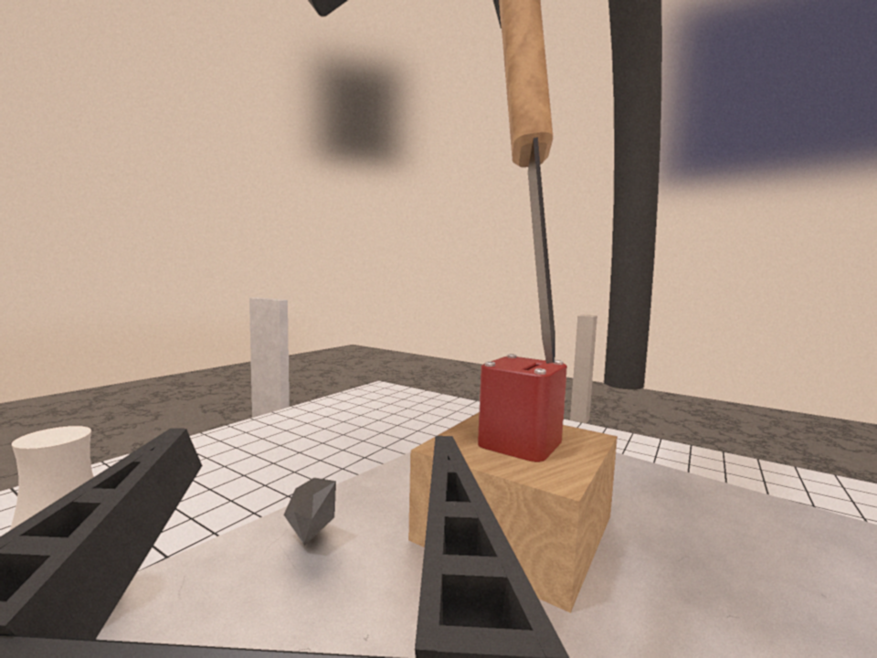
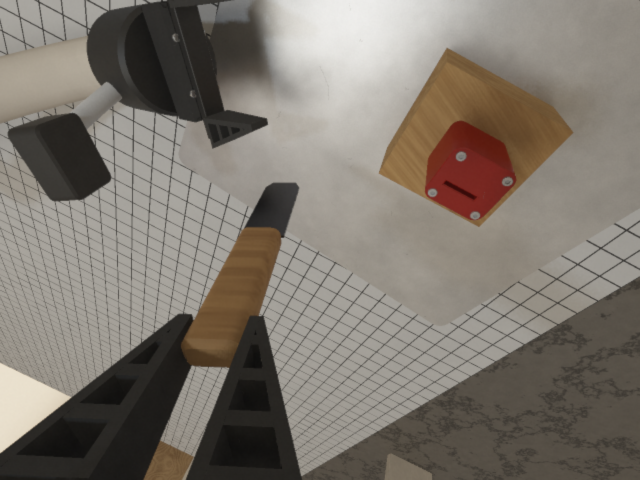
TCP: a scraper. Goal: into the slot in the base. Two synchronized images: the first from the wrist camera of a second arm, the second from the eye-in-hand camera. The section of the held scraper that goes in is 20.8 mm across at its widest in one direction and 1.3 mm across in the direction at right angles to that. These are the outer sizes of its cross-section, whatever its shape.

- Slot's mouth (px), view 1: (532, 366)
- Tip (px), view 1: (550, 363)
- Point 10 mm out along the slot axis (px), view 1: (533, 348)
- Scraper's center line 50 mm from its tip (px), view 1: (536, 202)
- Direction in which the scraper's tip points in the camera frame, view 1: [0.06, 0.99, -0.11]
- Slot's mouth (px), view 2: (460, 190)
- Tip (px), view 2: (284, 183)
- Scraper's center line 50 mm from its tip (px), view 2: (268, 220)
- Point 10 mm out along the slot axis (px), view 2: (460, 199)
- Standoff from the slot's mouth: 23.4 mm
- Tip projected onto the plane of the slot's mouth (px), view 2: (296, 166)
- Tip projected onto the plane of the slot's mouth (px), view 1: (545, 438)
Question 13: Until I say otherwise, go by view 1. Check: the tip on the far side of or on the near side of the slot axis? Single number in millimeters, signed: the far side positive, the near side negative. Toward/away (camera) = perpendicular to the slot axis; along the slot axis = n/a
-107.8
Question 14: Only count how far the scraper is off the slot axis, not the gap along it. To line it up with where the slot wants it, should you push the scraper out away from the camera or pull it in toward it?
Push out
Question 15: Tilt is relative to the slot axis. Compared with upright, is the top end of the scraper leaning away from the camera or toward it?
away
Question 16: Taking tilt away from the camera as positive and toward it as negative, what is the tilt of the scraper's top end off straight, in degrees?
+11.8°
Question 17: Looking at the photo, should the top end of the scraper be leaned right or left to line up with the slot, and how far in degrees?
Right, 8.1°
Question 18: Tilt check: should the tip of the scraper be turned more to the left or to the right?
left
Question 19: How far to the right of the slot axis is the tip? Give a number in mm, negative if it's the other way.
+6.9
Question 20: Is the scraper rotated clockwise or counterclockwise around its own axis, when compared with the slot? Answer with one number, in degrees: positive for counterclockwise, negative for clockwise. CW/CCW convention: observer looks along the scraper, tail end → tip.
+25.2
